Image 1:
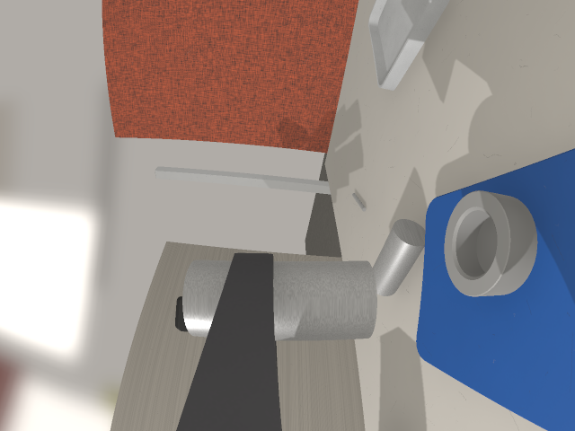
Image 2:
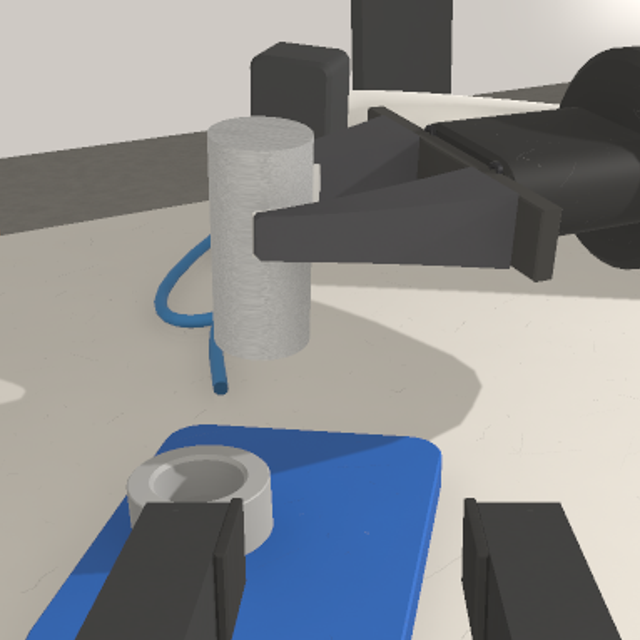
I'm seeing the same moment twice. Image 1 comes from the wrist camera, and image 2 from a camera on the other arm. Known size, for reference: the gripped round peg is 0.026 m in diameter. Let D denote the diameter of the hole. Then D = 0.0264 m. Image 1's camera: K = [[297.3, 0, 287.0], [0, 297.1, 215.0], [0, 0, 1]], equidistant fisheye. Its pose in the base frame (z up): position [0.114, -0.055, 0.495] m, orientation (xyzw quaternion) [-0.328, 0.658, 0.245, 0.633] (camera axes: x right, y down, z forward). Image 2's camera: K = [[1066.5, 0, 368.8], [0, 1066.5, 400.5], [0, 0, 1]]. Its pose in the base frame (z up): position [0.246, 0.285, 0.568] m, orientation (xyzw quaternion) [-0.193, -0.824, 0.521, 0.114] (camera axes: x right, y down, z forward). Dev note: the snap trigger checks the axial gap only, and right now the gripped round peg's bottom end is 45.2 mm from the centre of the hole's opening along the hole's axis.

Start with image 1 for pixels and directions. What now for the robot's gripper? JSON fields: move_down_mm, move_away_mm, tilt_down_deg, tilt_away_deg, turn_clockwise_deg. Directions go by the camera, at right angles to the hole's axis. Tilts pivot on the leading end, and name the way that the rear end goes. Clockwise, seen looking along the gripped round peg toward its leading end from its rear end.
{"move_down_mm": -21.5, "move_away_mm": 0.6, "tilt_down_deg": -4, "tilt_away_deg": -6, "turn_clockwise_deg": 0}
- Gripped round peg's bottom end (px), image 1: [366, 299]
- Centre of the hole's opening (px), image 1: [472, 243]
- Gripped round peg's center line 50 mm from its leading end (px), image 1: [215, 299]
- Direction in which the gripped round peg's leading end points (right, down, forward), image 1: [1.00, 0.00, -0.02]
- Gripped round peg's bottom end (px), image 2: [262, 336]
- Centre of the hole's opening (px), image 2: [198, 477]
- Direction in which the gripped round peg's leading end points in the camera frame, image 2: [-0.05, 0.84, 0.54]
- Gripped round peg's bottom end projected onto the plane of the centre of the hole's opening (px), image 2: [271, 480]
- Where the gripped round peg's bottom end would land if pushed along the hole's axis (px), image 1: [471, 298]
